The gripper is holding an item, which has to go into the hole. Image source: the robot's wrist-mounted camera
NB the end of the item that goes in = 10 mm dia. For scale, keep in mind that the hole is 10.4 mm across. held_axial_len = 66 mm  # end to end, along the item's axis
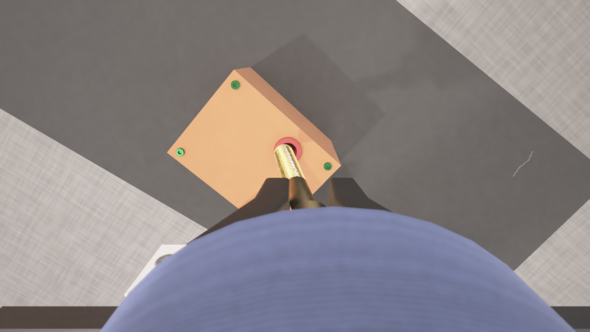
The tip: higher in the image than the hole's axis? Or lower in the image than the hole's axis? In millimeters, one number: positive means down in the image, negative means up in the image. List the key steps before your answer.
Tip at (283, 152), hole at (287, 151)
Gap along the axis ≈ 15.7 mm
Pushed straight in, it lands at (284, 145)
Its miss has a component of 6.5 px up in the image
Scale that way ≈ 1.74 px/mm
Offset = 6.5 / 1.74 = 3.7 mm
Answer: -3.7
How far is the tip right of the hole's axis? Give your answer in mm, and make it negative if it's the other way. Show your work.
Tip at (283, 152), hole at (287, 151)
Gap along the axis ≈ 15.7 mm
Pushed straight in, it lands at (284, 145)
Its miss has a component of 3.0 px left
Scale that way ≈ 1.79 px/mm
Offset = 3.0 / 1.79 = 1.7 mm
Answer: -1.7
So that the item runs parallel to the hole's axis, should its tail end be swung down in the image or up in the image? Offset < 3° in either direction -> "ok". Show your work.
Tip at (283, 152)
30 mm back along its center line: (293, 180)
If it were straight, that would be at (280, 171)
The difference has a component of 9.5 px down in the image
At about 2.2 px/mm, that's 9.5 / 2.2 = 4.3 mm
Its tail end leans asin(4.3 / 30) = 8° that way, so its tip points up in the image
Answer: up
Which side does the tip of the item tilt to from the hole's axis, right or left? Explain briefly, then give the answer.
Tip at (283, 152)
30 mm back along its center line: (293, 180)
If it were straight, that would be at (280, 171)
The difference has a component of 13.3 px right
At about 2.34 px/mm, that's 13.3 / 2.34 = 5.7 mm
Its tail end leans asin(5.7 / 30) = 11° that way, so its tip points left
Answer: left
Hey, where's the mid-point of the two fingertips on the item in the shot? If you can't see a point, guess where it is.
(309, 202)
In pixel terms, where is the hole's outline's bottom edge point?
(287, 160)
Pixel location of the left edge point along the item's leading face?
(274, 153)
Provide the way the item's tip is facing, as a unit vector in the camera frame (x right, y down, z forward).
[-0.19, -0.44, 0.88]
